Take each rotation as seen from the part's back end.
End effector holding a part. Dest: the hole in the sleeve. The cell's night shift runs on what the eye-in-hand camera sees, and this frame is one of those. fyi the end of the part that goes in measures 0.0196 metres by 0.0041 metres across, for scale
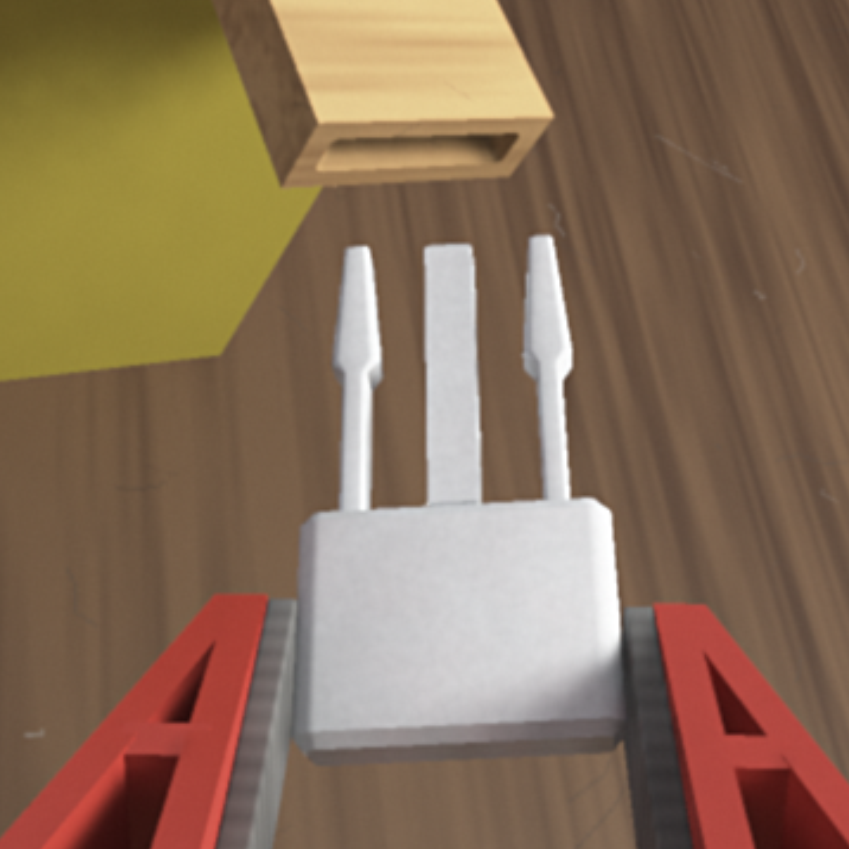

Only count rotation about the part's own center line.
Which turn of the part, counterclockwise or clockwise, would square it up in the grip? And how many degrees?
Clockwise, 5°
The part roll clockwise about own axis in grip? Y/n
No
